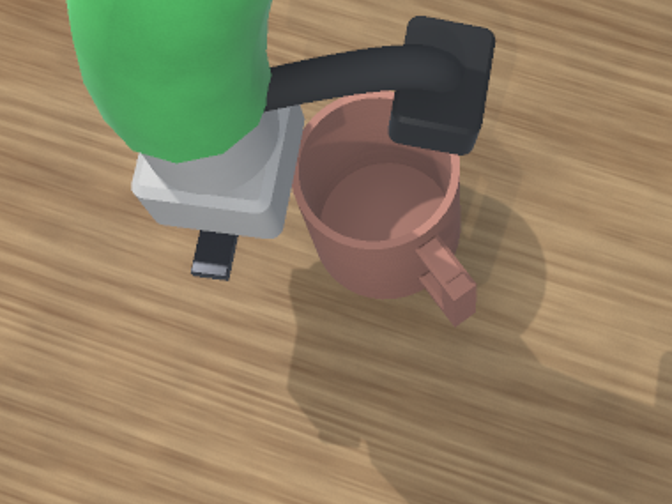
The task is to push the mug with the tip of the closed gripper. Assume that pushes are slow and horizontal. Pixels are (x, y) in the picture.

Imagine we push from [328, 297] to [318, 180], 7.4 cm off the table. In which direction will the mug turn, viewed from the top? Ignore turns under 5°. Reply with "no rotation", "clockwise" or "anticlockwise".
clockwise
